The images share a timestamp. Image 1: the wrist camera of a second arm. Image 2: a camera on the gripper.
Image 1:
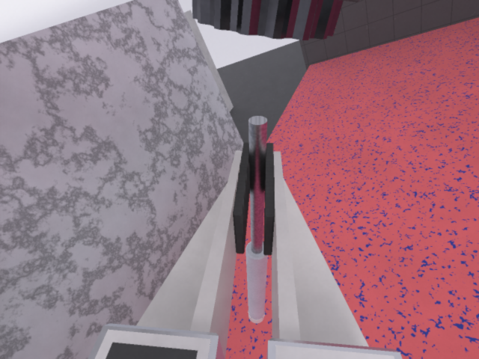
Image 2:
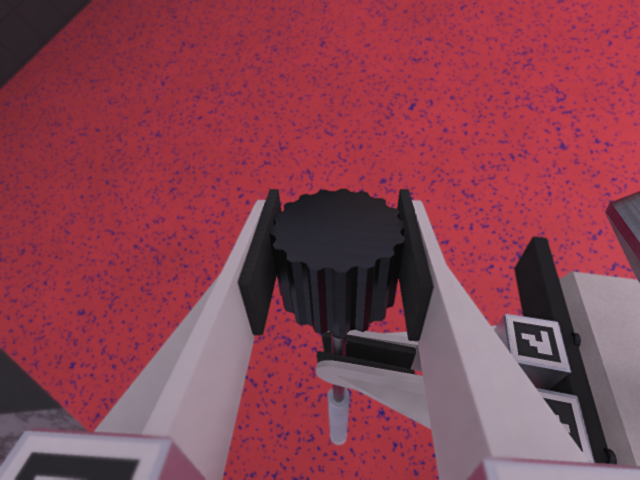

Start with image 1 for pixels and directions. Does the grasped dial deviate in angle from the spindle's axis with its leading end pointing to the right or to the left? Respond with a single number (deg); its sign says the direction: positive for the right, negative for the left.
-8
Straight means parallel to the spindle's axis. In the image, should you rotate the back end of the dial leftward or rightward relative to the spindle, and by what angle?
Leftward, 8°
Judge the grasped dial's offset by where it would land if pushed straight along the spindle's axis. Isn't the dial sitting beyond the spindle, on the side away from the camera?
Yes
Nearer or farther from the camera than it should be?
farther
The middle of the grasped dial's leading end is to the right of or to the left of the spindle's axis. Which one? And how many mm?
Right, 1 mm
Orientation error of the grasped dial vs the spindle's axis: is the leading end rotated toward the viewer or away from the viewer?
Toward
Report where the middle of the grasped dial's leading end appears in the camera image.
(263, 23)
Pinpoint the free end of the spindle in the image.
(257, 120)
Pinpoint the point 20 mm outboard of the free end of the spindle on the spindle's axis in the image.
(258, 42)
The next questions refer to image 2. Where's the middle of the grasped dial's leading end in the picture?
(337, 286)
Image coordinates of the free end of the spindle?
(339, 331)
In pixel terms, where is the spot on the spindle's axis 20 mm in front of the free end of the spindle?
(339, 297)
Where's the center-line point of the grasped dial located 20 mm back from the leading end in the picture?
(337, 228)
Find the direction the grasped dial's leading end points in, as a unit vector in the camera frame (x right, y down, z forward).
[0.04, 0.77, 0.64]
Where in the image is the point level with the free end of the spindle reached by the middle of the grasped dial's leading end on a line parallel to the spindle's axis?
(337, 327)
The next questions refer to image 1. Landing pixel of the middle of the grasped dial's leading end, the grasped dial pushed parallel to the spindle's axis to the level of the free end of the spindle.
(261, 119)
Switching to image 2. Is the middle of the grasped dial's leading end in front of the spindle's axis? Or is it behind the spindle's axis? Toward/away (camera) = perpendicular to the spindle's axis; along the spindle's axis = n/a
Behind
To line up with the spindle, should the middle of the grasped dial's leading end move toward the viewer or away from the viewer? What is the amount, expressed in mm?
Toward, 1 mm
